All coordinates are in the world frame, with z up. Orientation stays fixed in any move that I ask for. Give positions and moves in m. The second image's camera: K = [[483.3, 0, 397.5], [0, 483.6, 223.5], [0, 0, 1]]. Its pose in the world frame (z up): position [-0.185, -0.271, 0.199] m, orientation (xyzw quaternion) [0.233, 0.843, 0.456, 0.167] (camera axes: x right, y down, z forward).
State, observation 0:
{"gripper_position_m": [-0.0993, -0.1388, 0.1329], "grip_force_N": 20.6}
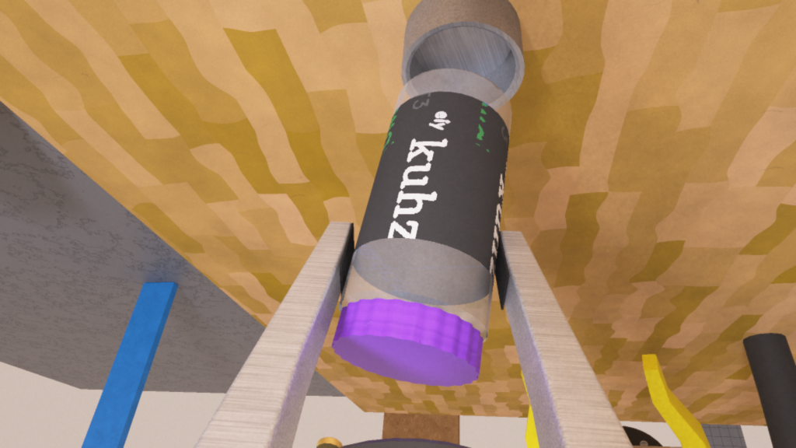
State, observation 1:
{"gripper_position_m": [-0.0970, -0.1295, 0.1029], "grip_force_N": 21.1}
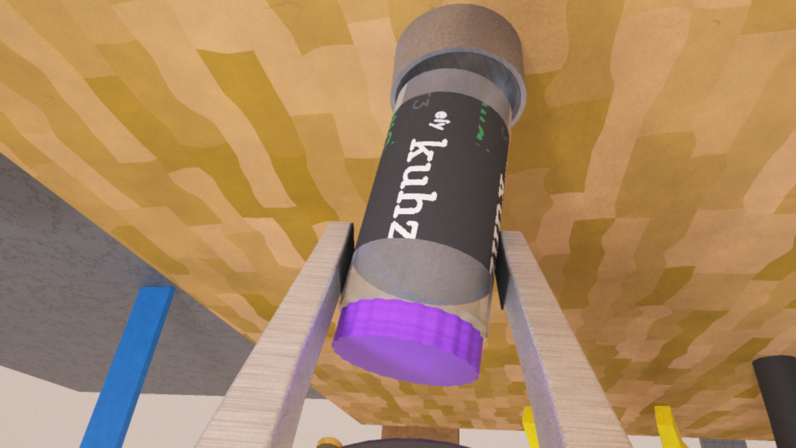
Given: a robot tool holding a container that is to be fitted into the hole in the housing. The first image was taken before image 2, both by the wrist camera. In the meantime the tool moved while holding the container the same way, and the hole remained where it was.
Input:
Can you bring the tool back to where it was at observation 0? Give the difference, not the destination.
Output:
[-0.0023, -0.0093, 0.0300]
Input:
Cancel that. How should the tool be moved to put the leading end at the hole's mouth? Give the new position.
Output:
[-0.0988, -0.1293, 0.0983]
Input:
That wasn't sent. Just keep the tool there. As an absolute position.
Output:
[-0.0970, -0.1295, 0.1029]
